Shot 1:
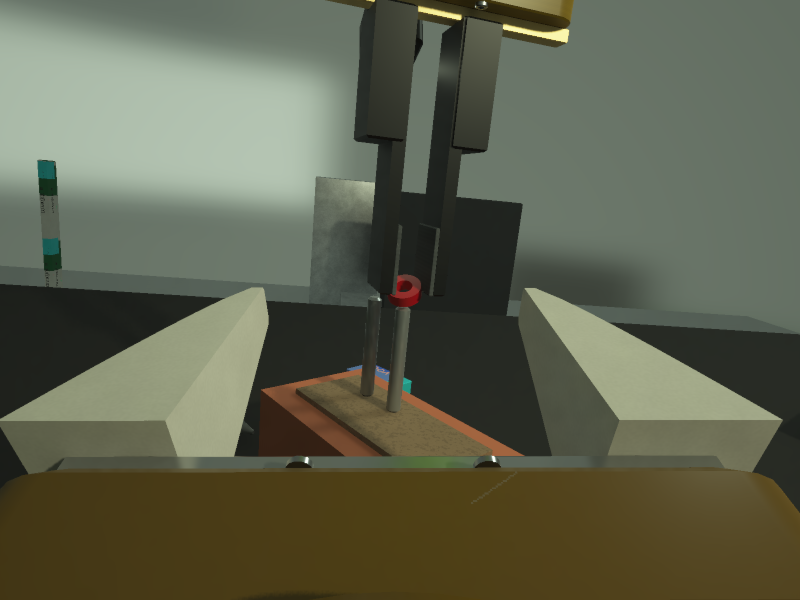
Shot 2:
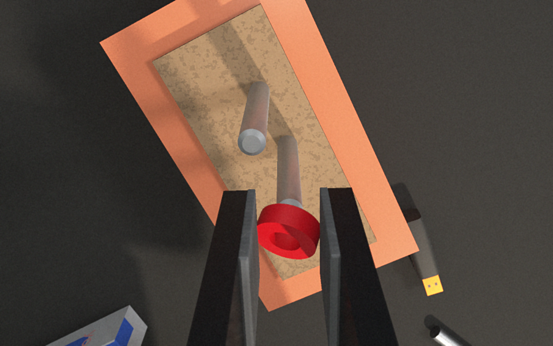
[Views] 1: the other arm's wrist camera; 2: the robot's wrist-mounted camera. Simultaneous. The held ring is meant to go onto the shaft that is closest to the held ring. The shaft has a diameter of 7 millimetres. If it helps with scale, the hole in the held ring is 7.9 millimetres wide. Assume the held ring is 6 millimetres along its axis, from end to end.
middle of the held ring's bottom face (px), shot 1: (404, 295)
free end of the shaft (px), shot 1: (403, 306)
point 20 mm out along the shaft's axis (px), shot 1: (407, 264)
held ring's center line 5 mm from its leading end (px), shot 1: (403, 287)
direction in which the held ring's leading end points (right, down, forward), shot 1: [0.09, 0.71, 0.70]
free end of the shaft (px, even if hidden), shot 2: (289, 212)
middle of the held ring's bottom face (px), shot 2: (291, 222)
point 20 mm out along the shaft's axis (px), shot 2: (291, 254)
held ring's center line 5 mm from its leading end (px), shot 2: (285, 238)
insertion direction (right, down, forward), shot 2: [0.01, -0.40, 0.91]
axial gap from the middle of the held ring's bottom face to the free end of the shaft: 5 mm
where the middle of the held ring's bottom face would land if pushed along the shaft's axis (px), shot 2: (290, 212)
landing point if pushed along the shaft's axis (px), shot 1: (403, 306)

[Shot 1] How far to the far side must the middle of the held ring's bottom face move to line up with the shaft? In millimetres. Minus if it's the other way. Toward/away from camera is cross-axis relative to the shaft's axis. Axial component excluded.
0

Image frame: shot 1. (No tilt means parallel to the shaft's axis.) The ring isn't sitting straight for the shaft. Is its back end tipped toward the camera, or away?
Toward

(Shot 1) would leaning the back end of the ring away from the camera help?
yes

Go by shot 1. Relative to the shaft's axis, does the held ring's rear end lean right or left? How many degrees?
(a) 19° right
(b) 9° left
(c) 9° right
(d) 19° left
b

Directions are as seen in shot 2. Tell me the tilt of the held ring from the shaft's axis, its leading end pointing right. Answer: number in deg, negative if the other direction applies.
18
